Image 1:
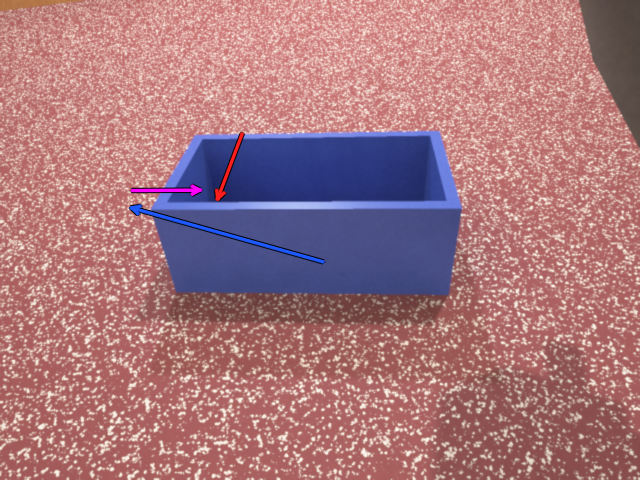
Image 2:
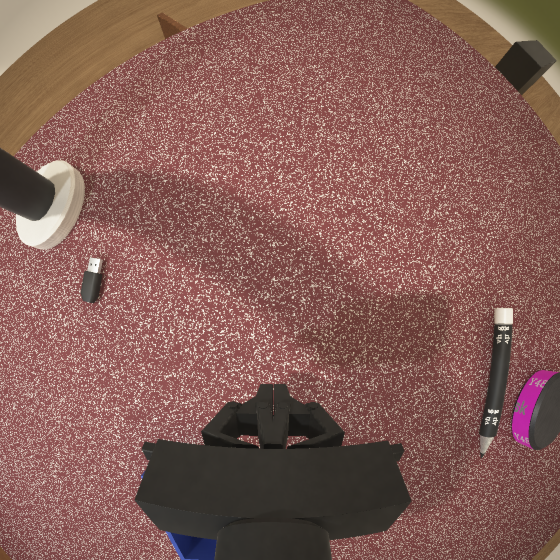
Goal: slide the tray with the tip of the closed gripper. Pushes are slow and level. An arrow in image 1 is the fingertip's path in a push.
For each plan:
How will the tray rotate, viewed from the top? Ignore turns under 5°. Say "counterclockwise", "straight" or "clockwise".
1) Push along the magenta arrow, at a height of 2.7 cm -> straight
